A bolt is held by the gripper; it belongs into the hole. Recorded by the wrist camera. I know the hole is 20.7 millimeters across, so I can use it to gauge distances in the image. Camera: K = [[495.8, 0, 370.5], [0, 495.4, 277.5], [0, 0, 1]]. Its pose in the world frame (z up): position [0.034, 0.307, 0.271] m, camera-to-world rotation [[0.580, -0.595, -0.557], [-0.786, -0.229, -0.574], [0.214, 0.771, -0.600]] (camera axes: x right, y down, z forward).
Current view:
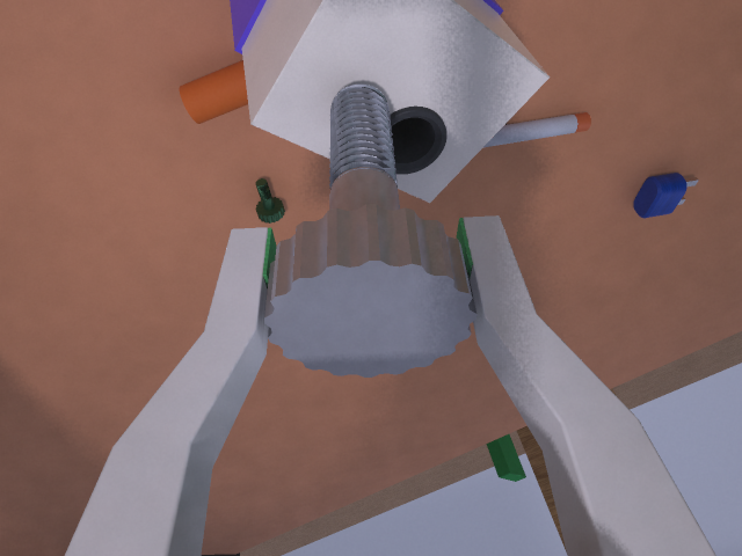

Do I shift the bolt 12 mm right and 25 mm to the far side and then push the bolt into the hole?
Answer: No. Tilt the bolt's tail end 9.1° right and 3.8° to the far side, pivoting on its leading end. Then make that move, and guide it straight in.

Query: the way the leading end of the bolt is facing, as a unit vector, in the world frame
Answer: [0.09, -0.14, -0.99]

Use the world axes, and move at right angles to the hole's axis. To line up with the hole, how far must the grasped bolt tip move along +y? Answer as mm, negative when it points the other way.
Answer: -27

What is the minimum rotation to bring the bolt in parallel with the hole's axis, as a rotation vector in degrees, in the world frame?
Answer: [8, 5, 0]
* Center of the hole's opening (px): [410, 144]
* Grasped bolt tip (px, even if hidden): [359, 108]
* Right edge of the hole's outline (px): [435, 133]
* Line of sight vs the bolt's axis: 32.7°
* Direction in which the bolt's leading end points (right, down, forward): [-0.04, -0.78, 0.62]
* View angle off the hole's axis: 40.4°
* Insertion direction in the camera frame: [-0.21, -0.77, 0.60]
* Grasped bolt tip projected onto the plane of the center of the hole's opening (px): [358, 105]
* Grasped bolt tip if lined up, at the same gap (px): [411, 147]
